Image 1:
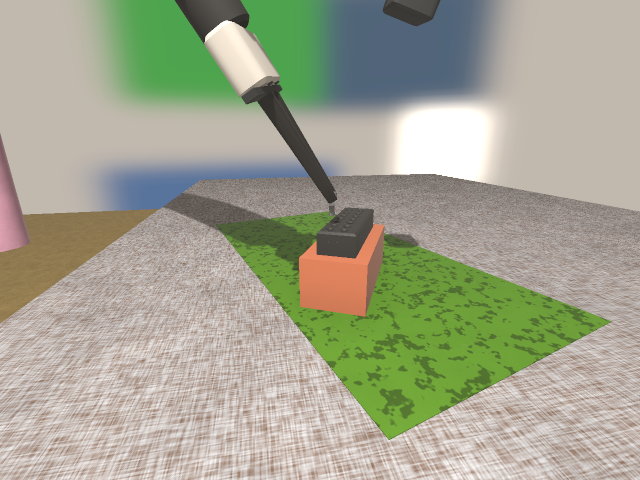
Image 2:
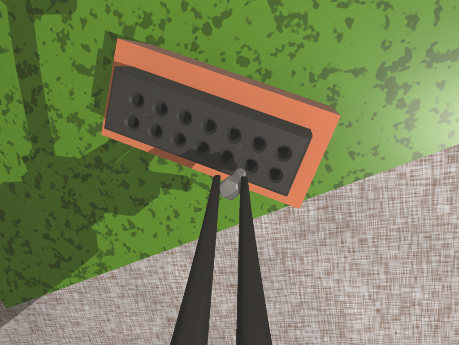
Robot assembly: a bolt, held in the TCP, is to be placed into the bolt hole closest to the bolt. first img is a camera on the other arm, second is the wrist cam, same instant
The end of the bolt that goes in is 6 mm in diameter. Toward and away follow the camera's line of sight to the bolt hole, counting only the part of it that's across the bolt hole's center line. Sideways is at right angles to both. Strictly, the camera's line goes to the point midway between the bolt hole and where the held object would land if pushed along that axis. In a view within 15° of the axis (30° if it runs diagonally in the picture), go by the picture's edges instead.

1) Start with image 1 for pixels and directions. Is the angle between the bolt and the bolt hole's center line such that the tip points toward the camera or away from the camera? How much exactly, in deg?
5° toward

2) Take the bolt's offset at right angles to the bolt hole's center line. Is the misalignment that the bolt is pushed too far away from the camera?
Yes

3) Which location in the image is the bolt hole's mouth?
(334, 225)

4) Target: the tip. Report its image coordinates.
(332, 215)

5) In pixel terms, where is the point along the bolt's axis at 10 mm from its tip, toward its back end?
(331, 205)

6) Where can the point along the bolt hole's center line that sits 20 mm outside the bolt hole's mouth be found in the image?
(334, 205)

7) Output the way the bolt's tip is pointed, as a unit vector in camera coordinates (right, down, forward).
[0.05, 0.98, 0.22]

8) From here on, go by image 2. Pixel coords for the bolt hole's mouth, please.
(249, 166)

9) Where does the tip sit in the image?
(240, 173)

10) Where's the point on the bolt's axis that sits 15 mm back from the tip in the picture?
(233, 183)

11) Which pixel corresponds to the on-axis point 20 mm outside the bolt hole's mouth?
(244, 177)

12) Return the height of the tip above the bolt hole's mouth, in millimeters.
8.5

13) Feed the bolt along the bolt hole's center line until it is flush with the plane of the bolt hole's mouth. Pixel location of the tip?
(243, 168)

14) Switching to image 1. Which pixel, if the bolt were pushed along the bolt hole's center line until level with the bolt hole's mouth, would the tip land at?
(332, 224)

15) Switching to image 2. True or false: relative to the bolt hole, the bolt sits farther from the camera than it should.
True

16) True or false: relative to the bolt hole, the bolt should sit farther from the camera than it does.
False
